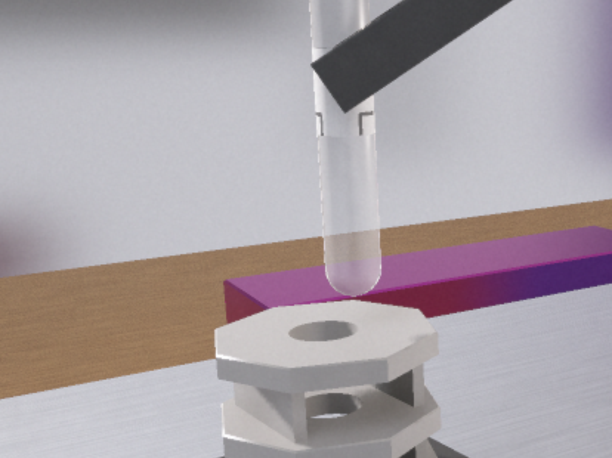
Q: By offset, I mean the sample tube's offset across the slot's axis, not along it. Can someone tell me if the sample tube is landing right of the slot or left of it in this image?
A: It's landing right of it.
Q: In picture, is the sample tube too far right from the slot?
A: Yes
